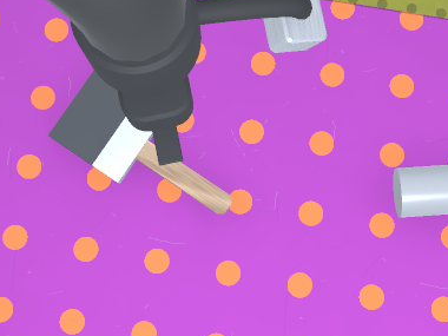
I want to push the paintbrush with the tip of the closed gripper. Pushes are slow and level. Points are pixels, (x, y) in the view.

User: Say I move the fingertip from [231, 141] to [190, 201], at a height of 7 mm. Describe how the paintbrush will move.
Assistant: It slides, and turns clockwise by about 20° (seen from above).
